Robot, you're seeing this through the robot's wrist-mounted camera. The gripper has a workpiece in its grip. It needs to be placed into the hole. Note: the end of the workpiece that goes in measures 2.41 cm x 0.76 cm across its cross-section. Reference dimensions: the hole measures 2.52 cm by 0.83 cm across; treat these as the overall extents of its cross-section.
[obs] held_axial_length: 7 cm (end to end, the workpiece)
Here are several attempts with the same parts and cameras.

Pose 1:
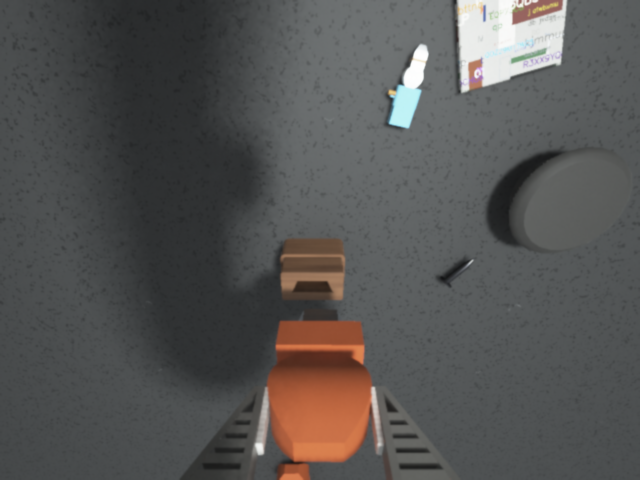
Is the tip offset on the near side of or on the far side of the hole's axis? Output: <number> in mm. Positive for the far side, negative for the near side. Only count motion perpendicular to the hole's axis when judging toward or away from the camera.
-2.4

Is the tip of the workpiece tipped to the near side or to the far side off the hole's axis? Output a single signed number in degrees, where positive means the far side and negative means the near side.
+5

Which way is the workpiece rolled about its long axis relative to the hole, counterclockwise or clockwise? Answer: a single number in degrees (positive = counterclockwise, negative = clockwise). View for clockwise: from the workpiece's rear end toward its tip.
0
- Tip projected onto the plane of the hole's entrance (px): [320, 284]

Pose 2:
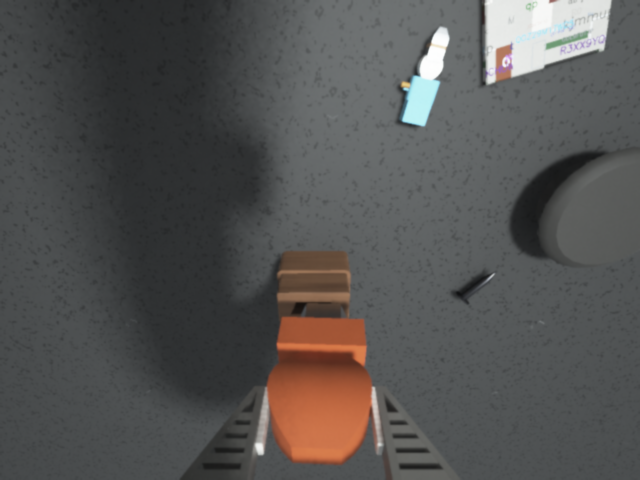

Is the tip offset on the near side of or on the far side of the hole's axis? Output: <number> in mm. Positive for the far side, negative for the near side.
-2.4

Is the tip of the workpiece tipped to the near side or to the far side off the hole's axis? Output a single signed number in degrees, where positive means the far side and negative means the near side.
0

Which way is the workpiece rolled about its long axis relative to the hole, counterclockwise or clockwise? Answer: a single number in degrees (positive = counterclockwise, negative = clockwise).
0
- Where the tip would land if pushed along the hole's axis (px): [323, 305]

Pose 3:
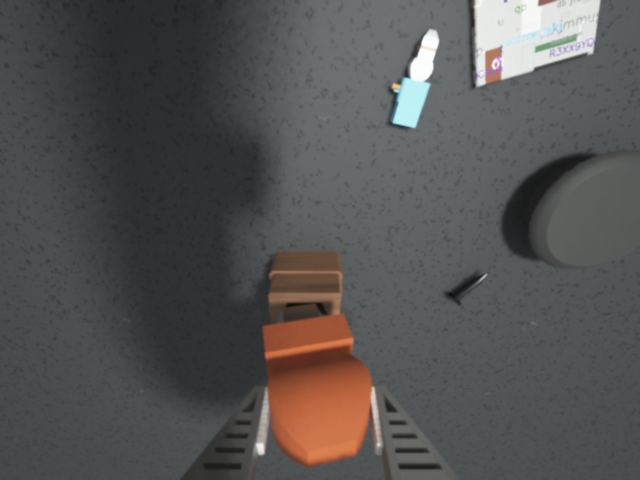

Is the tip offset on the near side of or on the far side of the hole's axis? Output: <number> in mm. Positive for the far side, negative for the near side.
-1.8

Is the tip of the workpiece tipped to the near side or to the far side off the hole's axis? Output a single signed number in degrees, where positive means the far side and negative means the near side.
+2

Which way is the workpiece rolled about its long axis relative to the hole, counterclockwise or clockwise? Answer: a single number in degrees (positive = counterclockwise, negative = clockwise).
0
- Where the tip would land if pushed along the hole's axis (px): [299, 306]

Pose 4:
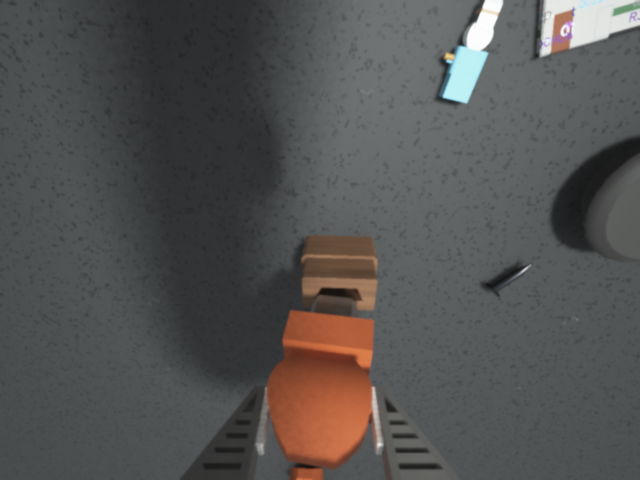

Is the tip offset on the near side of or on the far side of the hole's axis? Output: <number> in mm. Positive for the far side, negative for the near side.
+1.7

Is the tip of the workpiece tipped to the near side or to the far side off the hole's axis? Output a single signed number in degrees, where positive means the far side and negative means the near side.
-5

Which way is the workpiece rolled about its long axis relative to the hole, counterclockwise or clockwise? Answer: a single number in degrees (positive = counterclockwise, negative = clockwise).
0
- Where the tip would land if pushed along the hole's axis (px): [335, 297]

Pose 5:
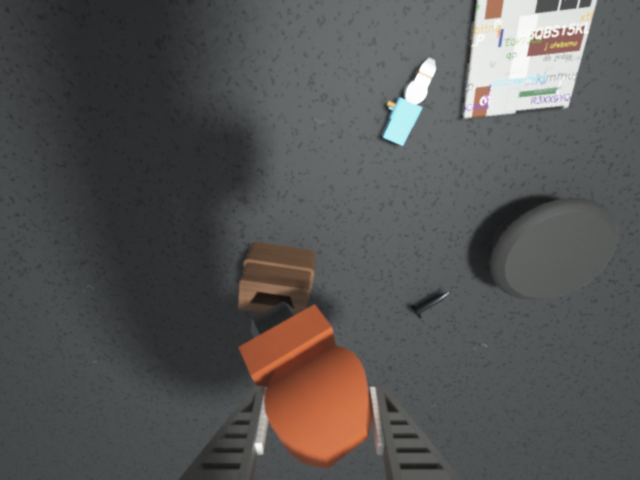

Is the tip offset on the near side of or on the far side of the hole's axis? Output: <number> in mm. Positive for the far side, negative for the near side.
-3.9

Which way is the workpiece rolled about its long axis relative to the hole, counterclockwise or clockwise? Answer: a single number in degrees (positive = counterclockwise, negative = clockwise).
+21
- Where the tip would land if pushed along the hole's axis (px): [274, 295]
